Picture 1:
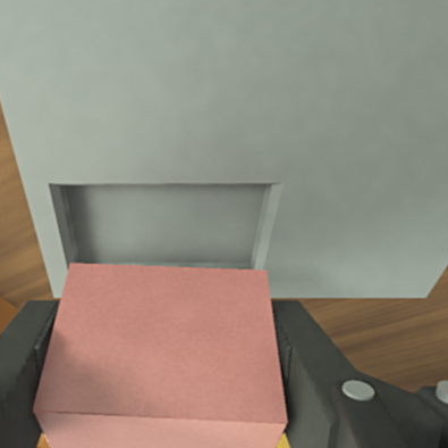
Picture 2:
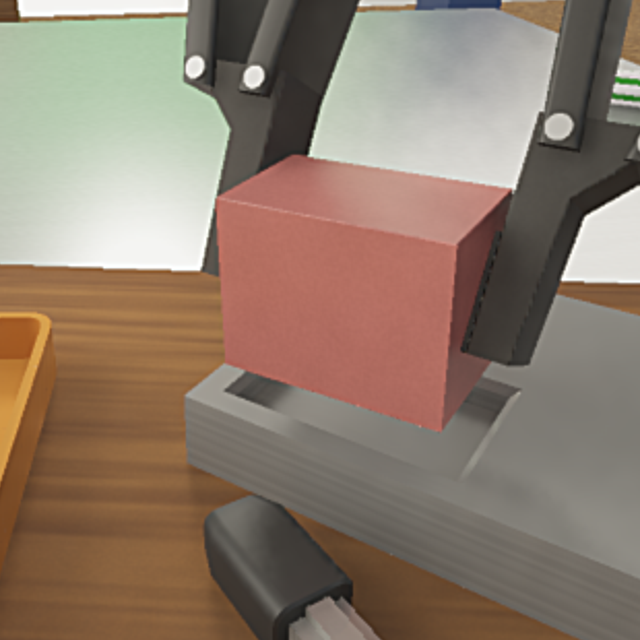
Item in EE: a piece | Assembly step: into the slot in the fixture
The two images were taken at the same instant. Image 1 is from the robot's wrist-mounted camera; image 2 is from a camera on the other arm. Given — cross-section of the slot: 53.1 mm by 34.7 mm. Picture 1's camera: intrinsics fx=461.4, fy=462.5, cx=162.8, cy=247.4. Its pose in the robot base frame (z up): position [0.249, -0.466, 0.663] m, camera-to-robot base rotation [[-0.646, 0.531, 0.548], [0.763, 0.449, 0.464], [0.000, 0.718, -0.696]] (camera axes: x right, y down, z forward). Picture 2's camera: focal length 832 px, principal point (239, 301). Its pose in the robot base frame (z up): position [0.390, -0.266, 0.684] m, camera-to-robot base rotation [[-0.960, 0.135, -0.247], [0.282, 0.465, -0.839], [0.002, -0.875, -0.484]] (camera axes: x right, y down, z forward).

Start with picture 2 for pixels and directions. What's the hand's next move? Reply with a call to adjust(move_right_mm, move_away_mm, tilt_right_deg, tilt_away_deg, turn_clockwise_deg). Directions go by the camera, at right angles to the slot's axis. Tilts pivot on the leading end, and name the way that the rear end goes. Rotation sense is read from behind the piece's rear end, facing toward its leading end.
adjust(3.6, 9.8, 3, -1, 0)
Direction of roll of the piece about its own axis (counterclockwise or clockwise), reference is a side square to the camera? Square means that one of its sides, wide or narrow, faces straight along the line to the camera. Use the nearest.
Clockwise
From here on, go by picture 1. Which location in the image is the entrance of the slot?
(165, 239)
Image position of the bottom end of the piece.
(167, 302)
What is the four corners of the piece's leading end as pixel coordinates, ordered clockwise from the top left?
(70, 262), (266, 269), (249, 337), (84, 330)
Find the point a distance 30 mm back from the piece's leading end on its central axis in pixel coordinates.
(161, 410)
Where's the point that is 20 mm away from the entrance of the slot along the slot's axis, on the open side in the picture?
(165, 298)
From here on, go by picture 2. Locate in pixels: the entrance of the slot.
(373, 390)
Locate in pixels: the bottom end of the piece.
(358, 362)
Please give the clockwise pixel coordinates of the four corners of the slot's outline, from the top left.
(234, 389), (308, 325), (511, 390), (456, 474)
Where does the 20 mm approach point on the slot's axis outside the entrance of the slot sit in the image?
(380, 314)
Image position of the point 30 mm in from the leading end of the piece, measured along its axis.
(362, 231)
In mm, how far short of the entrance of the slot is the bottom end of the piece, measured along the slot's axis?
13.5 mm
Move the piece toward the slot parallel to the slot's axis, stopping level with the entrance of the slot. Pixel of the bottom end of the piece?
(354, 413)
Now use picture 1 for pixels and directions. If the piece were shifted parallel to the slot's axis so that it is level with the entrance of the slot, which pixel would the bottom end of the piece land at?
(166, 265)
